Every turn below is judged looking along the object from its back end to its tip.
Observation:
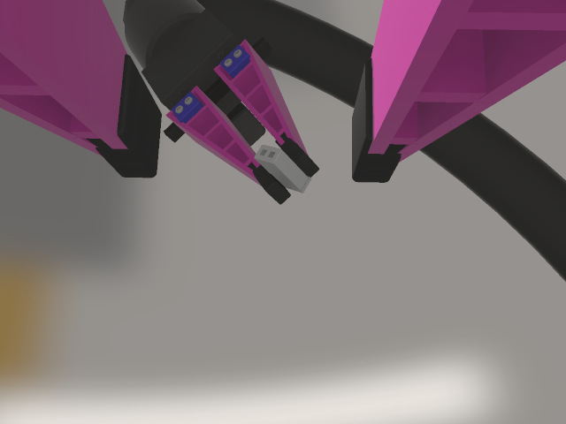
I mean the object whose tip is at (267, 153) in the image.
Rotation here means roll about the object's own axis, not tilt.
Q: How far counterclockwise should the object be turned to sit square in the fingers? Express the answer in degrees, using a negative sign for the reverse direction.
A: 24
